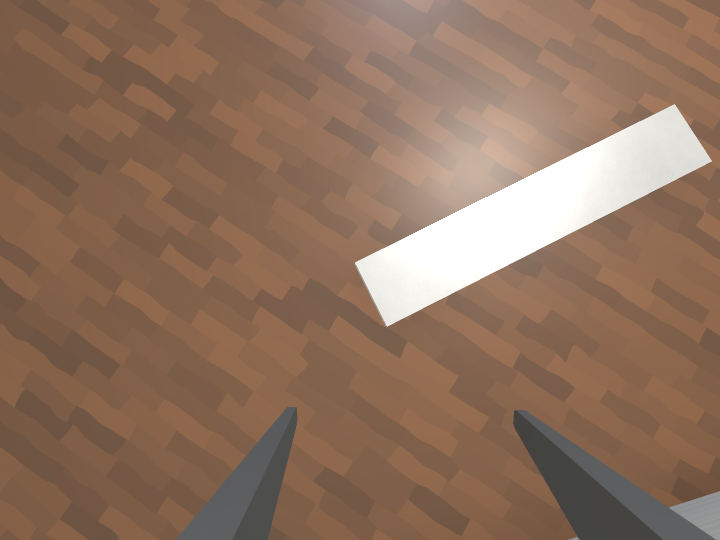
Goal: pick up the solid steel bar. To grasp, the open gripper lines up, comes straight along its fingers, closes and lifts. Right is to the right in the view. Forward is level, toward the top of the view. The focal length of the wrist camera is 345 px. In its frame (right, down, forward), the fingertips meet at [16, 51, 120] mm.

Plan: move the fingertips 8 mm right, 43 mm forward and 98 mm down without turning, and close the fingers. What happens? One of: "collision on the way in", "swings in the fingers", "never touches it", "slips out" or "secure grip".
slips out

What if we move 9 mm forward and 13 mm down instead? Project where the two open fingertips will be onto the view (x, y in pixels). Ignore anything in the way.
[303, 378] and [497, 381]

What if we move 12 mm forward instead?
[297, 378] and [511, 381]
